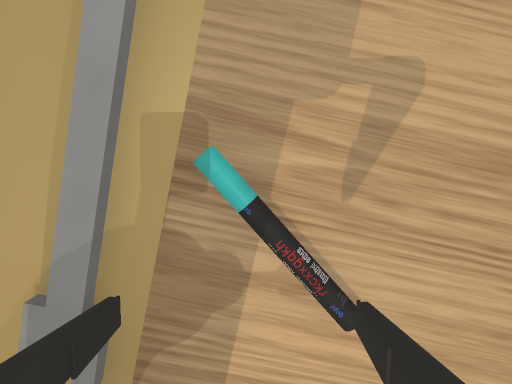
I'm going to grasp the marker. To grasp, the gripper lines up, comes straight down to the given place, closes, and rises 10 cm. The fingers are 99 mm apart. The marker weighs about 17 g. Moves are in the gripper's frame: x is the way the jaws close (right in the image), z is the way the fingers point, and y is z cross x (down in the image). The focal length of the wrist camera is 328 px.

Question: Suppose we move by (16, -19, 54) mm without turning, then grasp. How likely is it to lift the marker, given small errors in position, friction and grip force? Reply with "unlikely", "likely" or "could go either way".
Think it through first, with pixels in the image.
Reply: Open fingertips: (187, 235) and (358, 238)
Their height above the table: 20 mm
Way in: clear.
Between the pads: nothing. They close 4 mm short of it.
Answer: unlikely

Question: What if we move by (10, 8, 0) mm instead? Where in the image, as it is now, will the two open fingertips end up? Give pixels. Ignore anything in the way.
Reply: (143, 327) and (377, 332)

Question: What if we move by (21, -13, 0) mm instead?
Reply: (169, 281) and (408, 286)

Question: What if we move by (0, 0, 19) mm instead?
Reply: (138, 292) and (344, 296)
